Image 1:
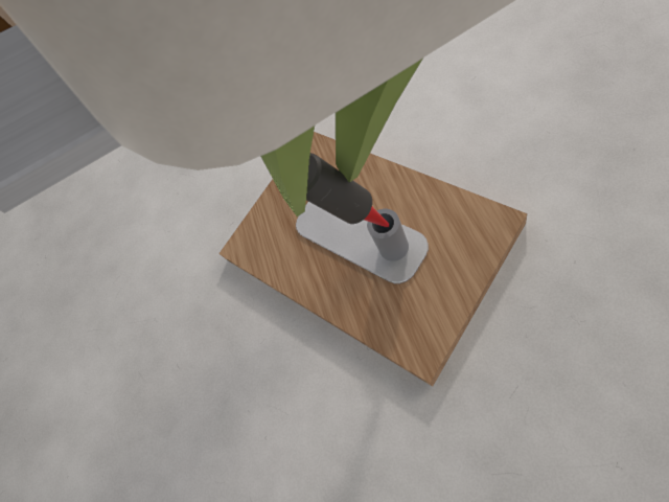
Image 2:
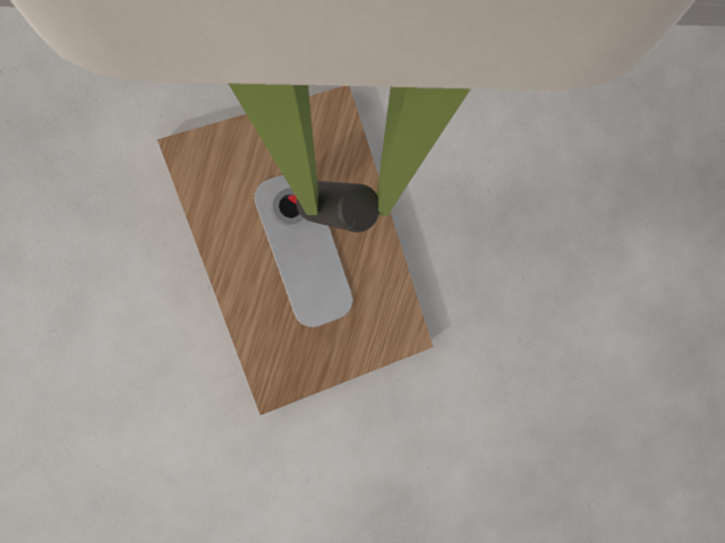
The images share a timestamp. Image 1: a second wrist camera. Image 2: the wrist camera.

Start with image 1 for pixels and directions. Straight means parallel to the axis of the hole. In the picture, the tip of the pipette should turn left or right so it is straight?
left
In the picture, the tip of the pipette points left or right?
right
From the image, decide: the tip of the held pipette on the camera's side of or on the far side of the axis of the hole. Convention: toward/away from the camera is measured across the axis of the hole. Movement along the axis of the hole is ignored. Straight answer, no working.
Camera's side
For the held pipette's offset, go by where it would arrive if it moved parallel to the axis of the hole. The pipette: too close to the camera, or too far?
Too close
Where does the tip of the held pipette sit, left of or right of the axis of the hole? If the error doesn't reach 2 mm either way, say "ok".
ok
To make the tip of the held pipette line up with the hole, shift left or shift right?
Left
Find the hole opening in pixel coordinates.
(383, 223)
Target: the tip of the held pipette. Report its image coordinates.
(387, 225)
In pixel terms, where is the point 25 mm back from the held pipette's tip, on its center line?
(356, 206)
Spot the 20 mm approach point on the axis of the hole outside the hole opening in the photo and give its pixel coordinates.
(373, 201)
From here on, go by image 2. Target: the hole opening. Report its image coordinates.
(290, 206)
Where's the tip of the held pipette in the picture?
(290, 197)
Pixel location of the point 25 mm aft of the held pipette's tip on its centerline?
(315, 201)
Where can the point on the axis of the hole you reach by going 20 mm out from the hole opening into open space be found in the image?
(294, 202)
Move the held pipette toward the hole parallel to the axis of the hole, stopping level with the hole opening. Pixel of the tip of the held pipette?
(290, 198)
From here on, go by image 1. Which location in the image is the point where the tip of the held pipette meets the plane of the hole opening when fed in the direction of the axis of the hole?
(388, 227)
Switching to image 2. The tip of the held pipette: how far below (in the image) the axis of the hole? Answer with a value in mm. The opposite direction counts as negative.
-3
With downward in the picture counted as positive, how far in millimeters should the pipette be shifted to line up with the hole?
+3 mm
